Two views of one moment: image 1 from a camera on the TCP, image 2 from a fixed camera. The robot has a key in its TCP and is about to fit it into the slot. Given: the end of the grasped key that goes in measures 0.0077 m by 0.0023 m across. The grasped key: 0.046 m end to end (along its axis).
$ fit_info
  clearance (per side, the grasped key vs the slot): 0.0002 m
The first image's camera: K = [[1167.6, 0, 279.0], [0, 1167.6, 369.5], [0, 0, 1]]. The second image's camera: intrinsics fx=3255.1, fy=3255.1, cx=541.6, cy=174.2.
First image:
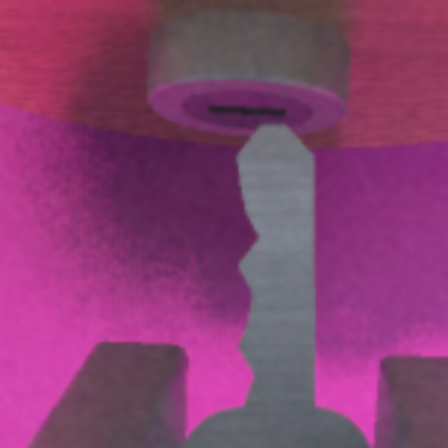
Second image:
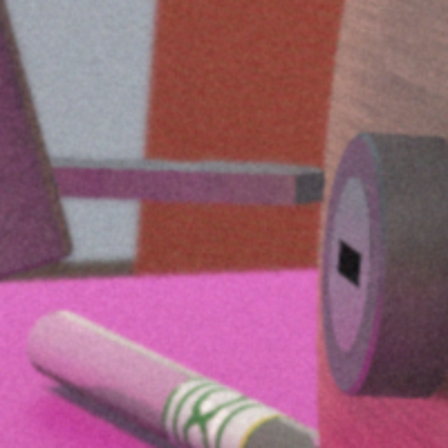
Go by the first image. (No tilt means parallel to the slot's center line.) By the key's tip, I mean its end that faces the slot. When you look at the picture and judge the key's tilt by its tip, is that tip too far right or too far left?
The tip is too far left.
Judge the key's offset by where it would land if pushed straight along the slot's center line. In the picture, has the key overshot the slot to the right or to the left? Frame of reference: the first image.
It has overshot to the right.
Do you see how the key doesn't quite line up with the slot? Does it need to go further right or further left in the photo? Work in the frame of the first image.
It needs to go further left.
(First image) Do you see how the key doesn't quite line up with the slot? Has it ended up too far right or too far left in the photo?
It's ended up too far right.
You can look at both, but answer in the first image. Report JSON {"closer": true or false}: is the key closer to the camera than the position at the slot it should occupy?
{"closer": true}
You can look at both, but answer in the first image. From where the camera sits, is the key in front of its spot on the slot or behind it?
in front
